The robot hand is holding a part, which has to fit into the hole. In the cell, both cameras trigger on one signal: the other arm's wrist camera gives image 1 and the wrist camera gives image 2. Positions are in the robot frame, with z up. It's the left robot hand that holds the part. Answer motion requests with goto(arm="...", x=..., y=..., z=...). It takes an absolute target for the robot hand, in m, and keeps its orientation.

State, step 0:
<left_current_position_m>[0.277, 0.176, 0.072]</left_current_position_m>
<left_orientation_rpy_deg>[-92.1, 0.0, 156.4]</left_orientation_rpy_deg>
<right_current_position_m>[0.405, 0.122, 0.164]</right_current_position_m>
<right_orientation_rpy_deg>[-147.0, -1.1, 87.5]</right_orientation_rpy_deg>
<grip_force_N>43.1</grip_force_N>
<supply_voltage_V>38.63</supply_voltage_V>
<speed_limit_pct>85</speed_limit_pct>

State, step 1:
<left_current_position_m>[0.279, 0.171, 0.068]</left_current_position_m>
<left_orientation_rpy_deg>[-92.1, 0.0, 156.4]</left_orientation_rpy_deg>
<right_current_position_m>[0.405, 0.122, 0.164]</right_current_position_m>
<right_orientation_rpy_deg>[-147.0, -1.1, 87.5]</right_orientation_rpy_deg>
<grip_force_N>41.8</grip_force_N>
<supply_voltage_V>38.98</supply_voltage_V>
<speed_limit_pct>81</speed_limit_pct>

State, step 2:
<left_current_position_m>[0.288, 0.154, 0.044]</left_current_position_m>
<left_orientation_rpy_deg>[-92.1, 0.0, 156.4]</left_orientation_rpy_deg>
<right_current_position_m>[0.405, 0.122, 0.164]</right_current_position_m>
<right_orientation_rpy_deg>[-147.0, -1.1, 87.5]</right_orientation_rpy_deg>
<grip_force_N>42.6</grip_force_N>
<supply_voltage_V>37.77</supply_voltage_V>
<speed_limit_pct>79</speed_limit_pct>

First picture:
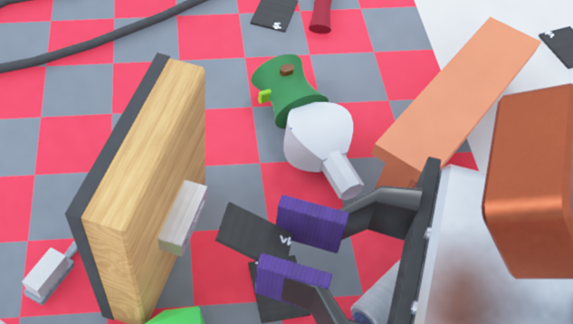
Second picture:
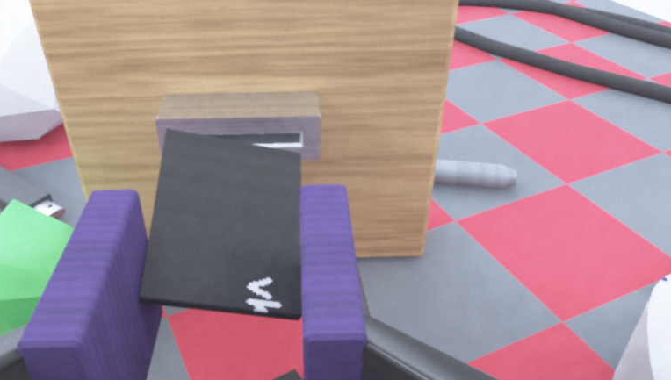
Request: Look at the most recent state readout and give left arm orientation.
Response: [-92.1, 0.0, 156.4]

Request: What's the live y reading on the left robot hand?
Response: 0.154 m

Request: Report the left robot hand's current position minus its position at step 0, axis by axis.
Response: [0.011, -0.022, -0.028]
